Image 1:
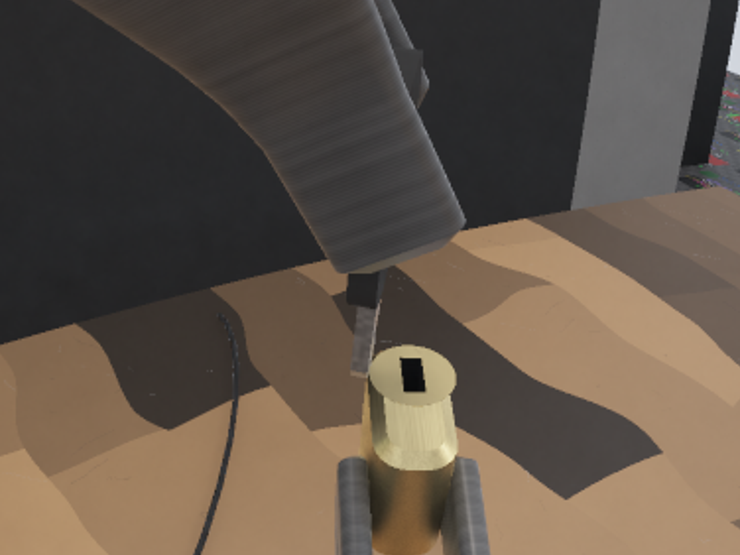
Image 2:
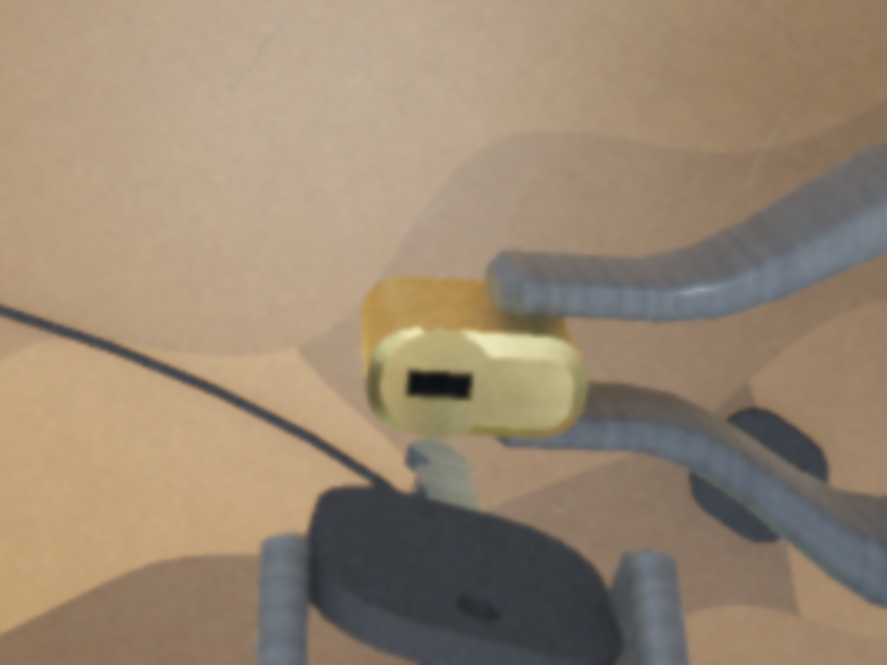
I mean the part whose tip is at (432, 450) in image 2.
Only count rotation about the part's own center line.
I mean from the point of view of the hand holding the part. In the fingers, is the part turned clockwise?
yes
